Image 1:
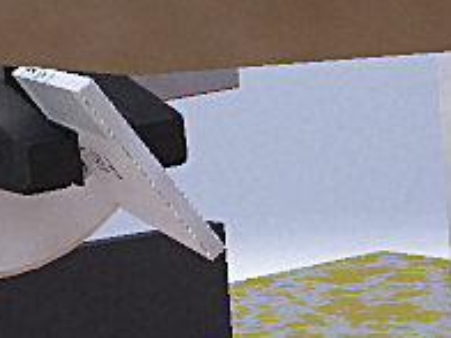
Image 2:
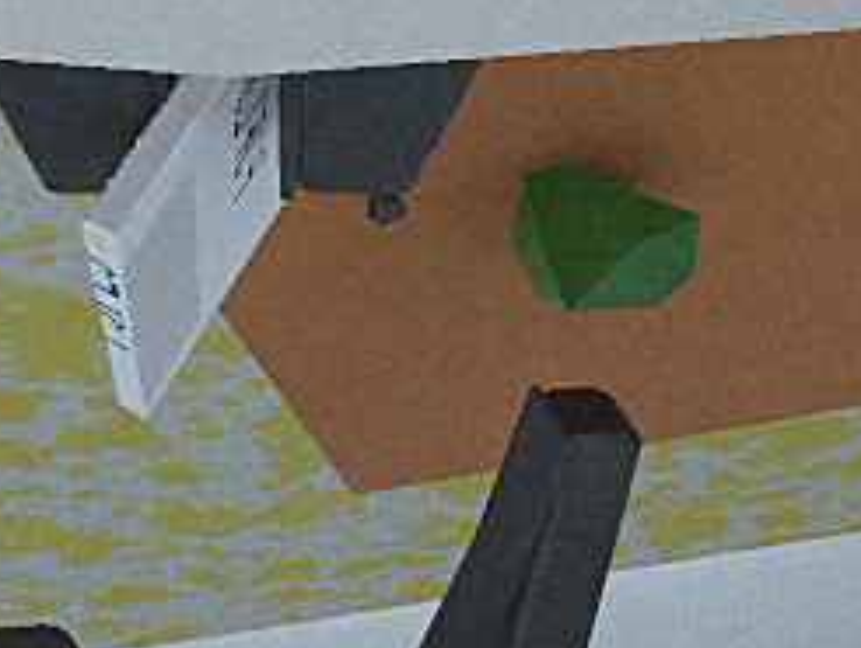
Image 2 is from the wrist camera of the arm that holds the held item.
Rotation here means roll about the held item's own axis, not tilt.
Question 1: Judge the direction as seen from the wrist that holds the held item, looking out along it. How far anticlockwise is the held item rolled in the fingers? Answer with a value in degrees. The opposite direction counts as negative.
-31
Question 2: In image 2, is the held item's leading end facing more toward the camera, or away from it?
Away
